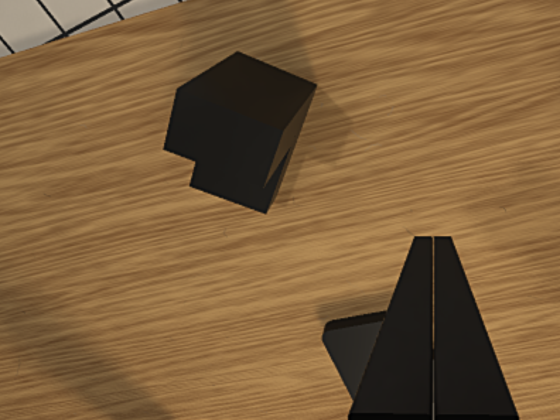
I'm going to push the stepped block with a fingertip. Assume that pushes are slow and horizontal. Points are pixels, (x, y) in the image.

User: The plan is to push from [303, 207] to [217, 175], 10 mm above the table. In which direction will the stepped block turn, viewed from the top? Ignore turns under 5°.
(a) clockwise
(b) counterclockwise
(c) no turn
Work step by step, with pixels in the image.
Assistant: In the image, it goes mostly left.
The center of mass is at [248, 129]. Projected to the push's height, it's at [257, 120].
The push's line passes below the center of mass.
Pushing left, below the center of mass, turns it clockwise.
Answer: a
